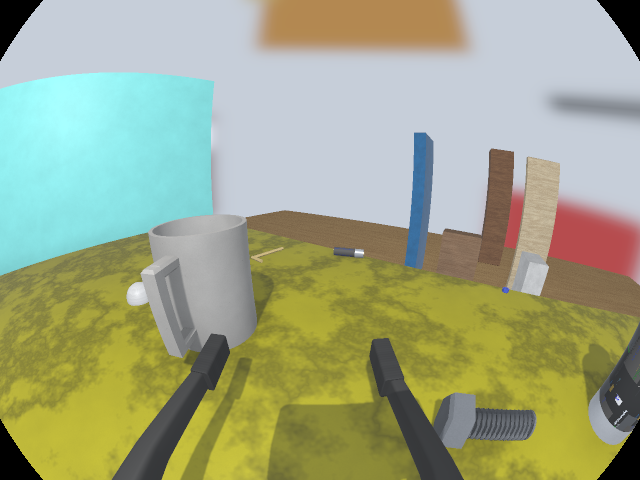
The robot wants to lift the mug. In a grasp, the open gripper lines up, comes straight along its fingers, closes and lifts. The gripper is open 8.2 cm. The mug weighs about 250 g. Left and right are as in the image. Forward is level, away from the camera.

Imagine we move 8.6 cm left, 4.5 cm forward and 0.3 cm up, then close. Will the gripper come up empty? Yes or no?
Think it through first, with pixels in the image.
Open fingertips: [157, 291] and [242, 300]
Their height above the table: 4.5 cm
Way in: clear.
The fingers overlap it by 4.5 cm from their tips.
Width at the pads: 5.9 cm
Once gripped, the pads press on it head-on.
Weight: about 250 g
Center of mass: [203, 288]
The pads can hold that.
Answer: No

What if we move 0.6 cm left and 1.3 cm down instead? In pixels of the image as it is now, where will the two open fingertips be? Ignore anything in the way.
[224, 358] and [357, 364]

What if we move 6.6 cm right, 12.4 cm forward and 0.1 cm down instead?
[331, 267] and [405, 266]

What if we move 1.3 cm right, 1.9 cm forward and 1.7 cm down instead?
[260, 346] and [381, 346]

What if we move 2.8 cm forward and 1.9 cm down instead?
[245, 338] and [359, 340]

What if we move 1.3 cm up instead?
[223, 327] and [373, 331]

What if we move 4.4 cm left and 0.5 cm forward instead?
[172, 329] and [294, 343]

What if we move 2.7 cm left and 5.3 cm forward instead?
[219, 296] and [321, 301]
